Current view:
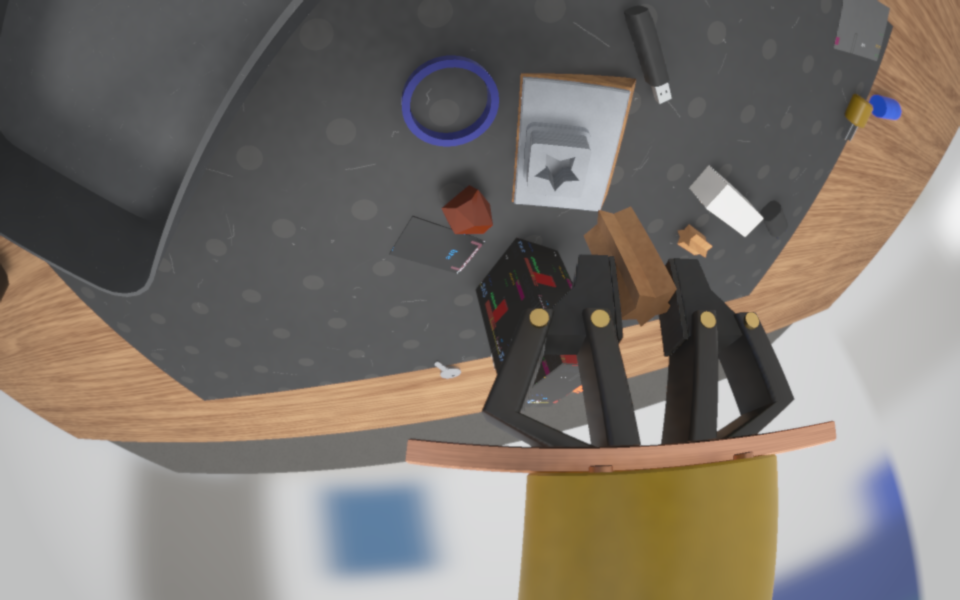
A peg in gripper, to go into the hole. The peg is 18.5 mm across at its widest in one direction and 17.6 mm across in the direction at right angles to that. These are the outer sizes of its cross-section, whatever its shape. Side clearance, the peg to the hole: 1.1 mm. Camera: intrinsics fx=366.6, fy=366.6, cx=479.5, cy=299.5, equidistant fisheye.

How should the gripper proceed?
Swing the peg's rear end 11 degrees left and 4 degrees towards the camera, pivoting on its tip. Roll it 5 degrees clockwise, as seen from its rear end. Move the peg 16.6 mm left and 14.9 mm away from the camera. Then push it straight in.
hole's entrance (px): (558, 172)
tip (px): (610, 226)
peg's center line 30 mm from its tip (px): (646, 299)
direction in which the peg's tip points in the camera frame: [-0.12, -0.80, 0.59]
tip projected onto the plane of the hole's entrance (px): (587, 139)
